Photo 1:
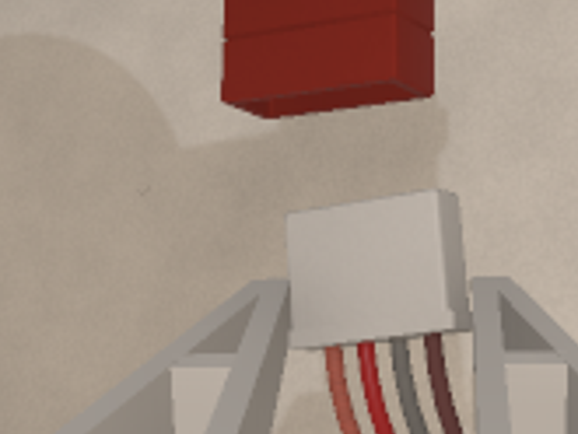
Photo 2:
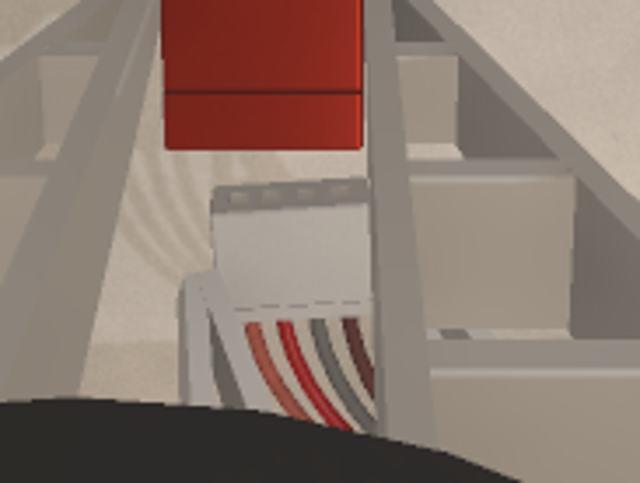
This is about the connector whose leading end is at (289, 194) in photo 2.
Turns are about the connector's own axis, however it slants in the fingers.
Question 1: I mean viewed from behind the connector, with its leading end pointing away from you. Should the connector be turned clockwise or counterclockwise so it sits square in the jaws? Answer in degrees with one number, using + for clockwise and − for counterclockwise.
24
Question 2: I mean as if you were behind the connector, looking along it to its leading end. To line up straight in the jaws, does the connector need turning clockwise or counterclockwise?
Clockwise
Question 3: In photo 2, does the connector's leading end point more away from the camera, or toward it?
Toward
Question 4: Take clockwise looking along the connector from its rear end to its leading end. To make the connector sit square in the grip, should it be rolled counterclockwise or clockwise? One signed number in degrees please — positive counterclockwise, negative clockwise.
-24
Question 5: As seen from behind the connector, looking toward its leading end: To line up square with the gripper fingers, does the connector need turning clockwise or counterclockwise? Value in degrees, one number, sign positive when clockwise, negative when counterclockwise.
24
